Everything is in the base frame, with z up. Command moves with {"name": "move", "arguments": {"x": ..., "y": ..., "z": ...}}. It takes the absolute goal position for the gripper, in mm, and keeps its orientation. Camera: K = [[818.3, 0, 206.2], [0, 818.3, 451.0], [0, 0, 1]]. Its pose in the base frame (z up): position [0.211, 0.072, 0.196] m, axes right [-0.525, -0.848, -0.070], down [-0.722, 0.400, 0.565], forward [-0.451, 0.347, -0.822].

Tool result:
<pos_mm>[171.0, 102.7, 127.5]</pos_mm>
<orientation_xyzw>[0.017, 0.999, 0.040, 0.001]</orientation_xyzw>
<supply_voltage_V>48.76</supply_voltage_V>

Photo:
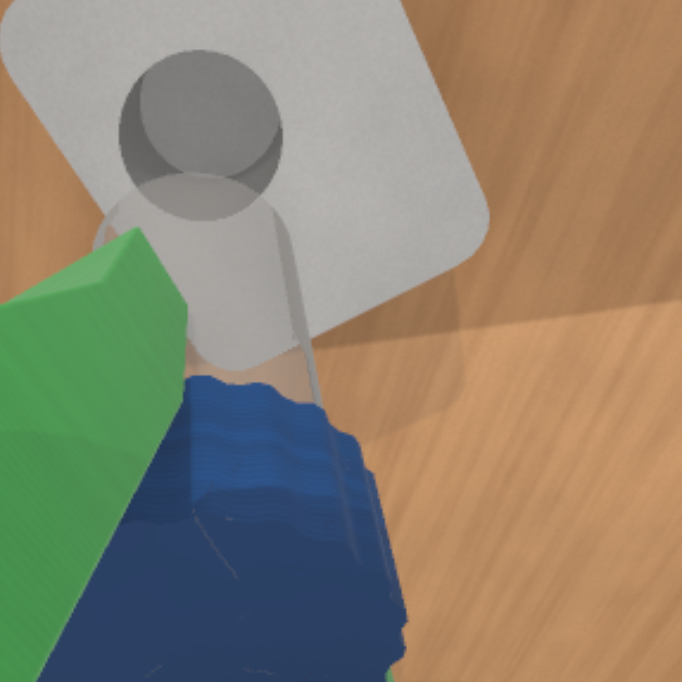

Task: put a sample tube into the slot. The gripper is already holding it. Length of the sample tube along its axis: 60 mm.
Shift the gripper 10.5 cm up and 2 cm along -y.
{"name": "move", "arguments": {"x": 171.0, "y": 82.7, "z": 232.5}}

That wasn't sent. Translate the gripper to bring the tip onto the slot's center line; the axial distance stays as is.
{"name": "move", "arguments": {"x": 177.4, "y": 101.2, "z": 127.5}}
